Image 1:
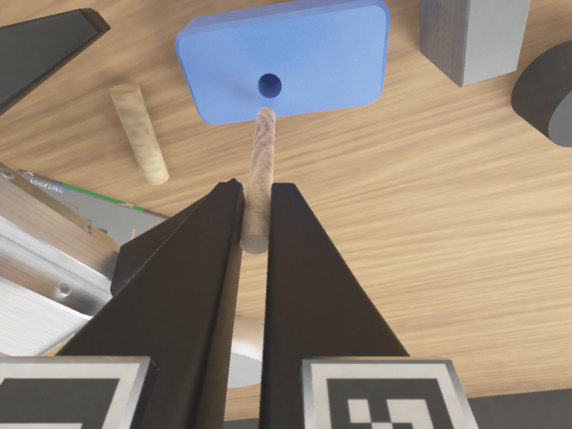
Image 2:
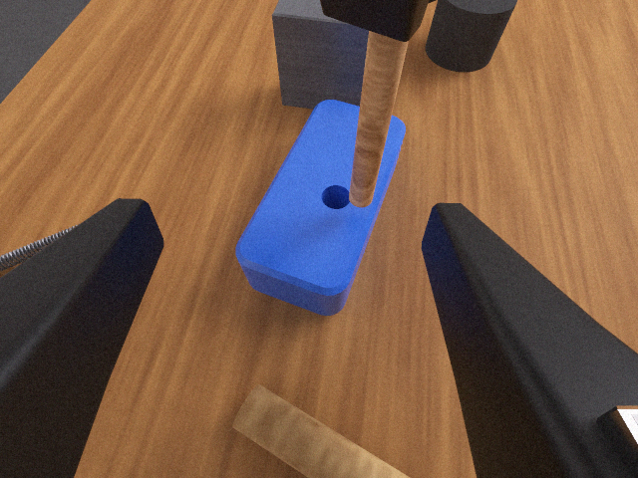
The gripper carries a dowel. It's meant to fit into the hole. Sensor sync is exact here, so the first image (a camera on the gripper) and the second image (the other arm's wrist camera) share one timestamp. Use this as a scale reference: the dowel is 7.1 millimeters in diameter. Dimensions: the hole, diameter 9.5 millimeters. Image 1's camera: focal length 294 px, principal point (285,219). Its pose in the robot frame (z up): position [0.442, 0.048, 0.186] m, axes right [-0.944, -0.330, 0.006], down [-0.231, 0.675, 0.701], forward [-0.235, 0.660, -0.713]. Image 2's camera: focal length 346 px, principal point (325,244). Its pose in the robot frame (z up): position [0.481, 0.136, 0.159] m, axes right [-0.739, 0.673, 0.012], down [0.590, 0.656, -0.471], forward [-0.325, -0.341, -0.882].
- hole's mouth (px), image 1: (269,86)
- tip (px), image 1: (266,115)
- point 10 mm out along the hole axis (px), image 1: (268,96)
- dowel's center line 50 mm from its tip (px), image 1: (258,198)
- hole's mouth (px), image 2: (336,196)
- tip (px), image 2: (360,197)
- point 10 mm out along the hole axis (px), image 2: (337,177)
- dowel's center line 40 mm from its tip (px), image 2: (381,77)
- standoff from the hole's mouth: 7 mm
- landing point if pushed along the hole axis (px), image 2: (358,211)
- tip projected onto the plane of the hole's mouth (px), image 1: (267,107)

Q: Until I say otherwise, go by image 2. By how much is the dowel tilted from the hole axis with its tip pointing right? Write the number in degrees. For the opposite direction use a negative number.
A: 0.0

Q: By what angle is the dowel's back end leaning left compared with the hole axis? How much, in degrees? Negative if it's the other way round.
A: 0.0

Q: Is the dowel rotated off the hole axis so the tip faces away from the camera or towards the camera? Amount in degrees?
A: 0.0°

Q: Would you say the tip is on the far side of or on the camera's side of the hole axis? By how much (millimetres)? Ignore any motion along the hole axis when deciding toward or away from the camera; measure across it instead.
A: camera's side, 4 mm

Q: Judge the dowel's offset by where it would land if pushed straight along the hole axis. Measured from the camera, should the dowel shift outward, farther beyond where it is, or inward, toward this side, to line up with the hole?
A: Outward

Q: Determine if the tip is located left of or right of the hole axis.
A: right

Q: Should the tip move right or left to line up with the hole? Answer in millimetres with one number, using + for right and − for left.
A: -8
